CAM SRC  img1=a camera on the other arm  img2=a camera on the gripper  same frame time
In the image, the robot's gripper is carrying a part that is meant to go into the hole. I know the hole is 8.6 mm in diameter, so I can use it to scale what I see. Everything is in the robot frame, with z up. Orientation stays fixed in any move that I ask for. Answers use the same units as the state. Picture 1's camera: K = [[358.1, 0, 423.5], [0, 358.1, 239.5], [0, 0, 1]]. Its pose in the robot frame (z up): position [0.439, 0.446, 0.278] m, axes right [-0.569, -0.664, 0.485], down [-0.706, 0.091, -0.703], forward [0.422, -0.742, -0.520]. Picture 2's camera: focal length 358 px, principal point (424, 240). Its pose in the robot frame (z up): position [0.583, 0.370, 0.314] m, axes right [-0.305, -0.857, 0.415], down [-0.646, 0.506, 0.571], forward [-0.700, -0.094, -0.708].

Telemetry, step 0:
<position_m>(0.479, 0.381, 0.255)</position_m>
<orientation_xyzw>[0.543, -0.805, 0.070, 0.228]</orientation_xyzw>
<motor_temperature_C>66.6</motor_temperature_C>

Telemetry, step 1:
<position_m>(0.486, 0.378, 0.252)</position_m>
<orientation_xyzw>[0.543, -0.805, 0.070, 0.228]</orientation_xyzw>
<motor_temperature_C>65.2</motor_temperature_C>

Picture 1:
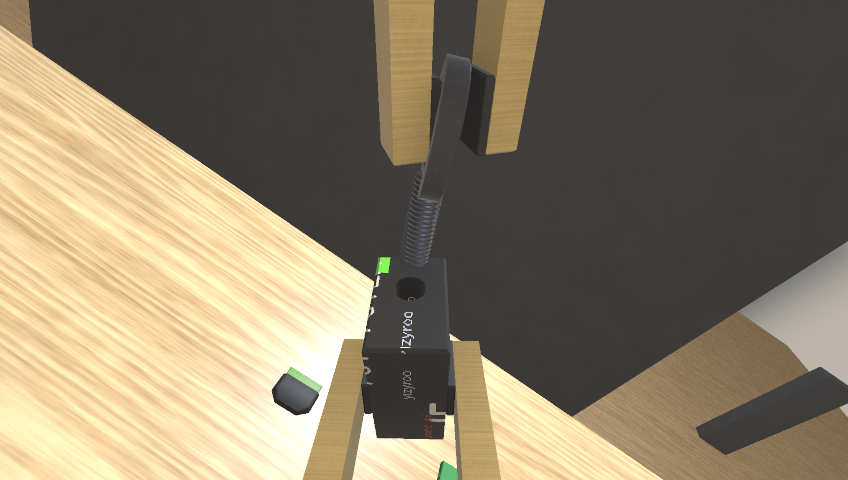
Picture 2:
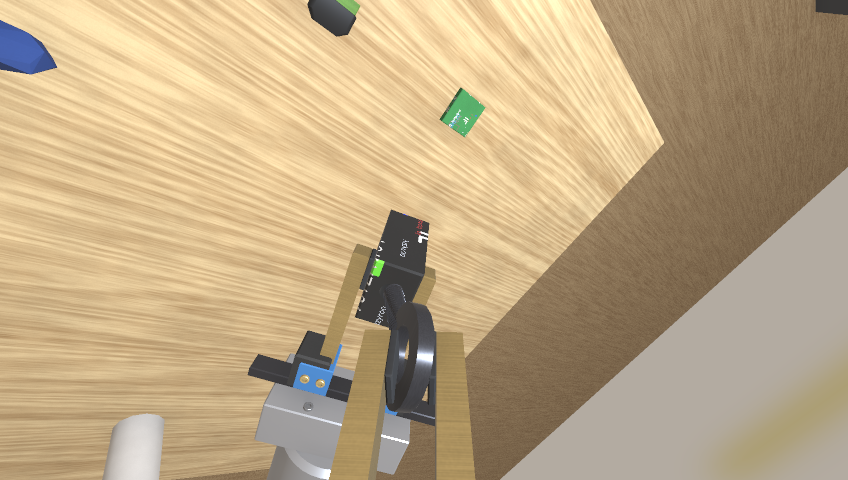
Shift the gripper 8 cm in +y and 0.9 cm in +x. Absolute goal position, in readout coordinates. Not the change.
(0.495, 0.458, 0.252)

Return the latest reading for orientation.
[0.543, -0.805, 0.070, 0.228]

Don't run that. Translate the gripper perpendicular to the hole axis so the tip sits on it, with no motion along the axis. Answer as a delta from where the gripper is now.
(-0.004, 0.004, 0.000)
